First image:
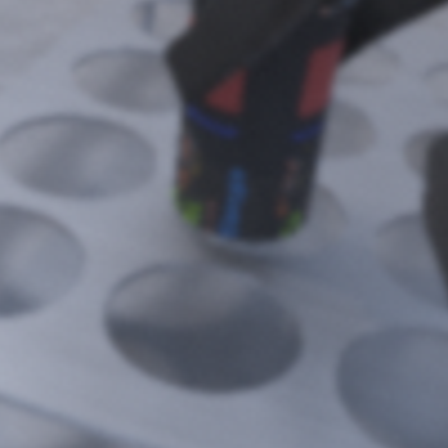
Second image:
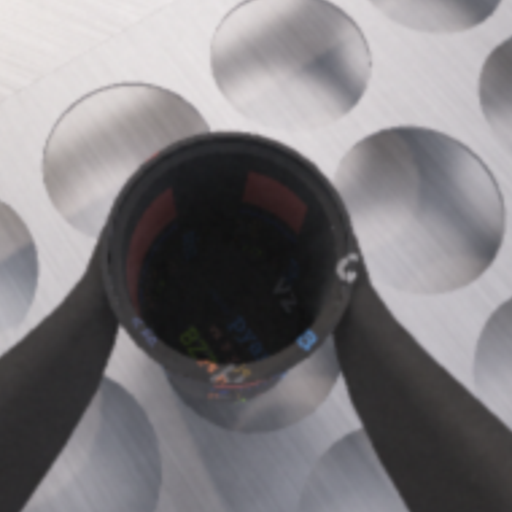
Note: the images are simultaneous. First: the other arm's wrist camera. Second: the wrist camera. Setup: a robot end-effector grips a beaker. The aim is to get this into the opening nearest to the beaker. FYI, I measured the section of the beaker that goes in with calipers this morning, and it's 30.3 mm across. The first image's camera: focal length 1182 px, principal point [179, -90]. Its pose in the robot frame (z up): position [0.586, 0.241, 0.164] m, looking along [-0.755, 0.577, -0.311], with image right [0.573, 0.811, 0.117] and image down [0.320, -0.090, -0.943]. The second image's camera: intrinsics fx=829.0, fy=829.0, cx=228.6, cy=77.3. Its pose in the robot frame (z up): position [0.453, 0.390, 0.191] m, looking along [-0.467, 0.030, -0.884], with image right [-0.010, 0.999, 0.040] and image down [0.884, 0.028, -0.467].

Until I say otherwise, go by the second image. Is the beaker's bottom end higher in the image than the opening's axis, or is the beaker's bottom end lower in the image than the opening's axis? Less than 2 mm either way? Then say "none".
none

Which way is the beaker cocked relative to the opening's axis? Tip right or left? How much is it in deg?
right, 1.7°

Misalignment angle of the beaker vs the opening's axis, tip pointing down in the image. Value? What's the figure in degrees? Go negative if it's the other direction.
-1.2

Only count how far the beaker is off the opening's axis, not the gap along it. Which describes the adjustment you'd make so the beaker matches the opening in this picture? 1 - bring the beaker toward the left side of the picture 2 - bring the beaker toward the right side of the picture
2
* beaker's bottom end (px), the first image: [240, 200]
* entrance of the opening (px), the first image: [261, 206]
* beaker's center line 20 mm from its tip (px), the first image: [252, 120]
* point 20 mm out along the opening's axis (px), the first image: [274, 125]
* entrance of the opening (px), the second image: [252, 329]
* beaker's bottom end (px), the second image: [226, 320]
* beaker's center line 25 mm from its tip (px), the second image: [227, 293]
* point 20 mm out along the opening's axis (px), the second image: [259, 307]
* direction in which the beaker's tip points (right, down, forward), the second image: [-0.01, 0.45, 0.89]
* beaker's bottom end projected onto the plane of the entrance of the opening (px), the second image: [225, 322]
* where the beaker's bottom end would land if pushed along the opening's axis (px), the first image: [239, 208]

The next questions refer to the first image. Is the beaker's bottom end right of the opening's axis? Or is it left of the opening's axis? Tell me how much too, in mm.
left, 4.6 mm

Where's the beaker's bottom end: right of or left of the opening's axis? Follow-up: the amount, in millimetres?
left, 4.6 mm
